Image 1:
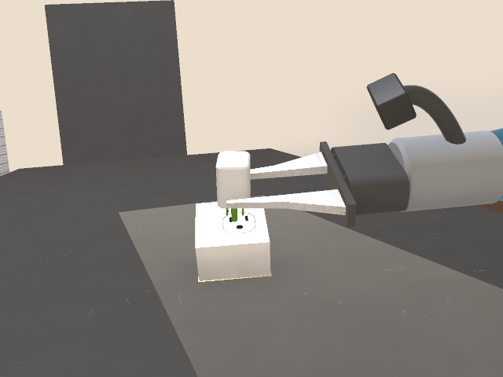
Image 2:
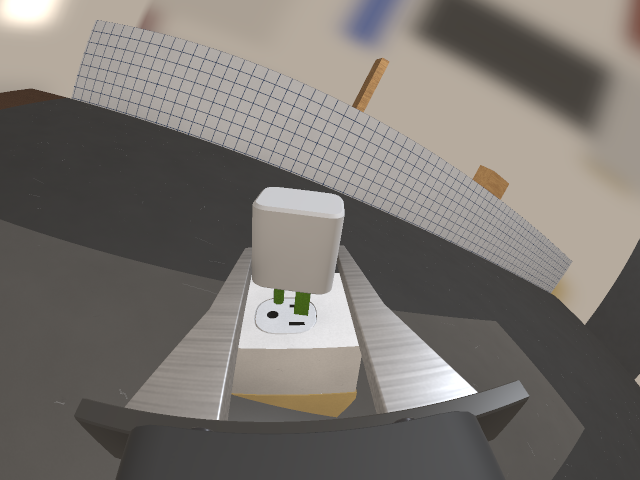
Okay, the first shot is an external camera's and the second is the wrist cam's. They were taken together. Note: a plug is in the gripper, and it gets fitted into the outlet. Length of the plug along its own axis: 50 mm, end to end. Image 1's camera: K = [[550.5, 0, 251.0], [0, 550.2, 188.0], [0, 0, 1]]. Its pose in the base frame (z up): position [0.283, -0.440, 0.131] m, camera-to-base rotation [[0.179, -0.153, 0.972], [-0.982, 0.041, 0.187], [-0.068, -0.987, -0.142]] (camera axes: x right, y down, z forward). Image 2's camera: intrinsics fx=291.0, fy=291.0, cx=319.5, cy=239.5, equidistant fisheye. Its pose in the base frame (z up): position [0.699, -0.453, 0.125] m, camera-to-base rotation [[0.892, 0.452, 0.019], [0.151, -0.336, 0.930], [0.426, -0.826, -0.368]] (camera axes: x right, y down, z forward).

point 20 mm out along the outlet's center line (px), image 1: (237, 201)
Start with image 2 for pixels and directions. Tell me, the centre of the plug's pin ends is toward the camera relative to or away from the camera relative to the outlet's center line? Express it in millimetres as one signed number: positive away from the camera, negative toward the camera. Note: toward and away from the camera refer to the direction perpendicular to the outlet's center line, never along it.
3
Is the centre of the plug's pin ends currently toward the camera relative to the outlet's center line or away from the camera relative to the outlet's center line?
away
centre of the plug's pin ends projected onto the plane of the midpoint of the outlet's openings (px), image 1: (235, 221)
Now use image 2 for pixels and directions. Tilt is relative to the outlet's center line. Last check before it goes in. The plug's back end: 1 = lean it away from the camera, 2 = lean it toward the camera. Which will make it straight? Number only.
1
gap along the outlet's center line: 4 mm
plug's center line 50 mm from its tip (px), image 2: (300, 200)
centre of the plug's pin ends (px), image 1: (234, 217)
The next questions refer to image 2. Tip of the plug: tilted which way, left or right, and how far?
6° to the left
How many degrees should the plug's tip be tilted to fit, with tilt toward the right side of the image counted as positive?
6°
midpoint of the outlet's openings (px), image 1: (239, 222)
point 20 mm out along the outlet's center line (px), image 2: (283, 278)
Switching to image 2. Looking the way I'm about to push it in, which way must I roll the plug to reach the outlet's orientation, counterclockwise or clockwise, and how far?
Counterclockwise, 6°.
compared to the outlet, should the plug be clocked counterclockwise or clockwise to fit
counterclockwise
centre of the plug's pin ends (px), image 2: (291, 303)
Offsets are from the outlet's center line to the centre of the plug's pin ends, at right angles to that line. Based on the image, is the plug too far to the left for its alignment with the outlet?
No
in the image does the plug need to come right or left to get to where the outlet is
left
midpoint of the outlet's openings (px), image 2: (285, 314)
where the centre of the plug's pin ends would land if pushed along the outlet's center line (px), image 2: (291, 310)
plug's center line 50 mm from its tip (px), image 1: (233, 159)
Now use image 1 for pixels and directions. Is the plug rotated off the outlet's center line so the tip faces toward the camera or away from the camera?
toward
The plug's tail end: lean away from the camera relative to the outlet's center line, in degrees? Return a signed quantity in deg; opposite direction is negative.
6
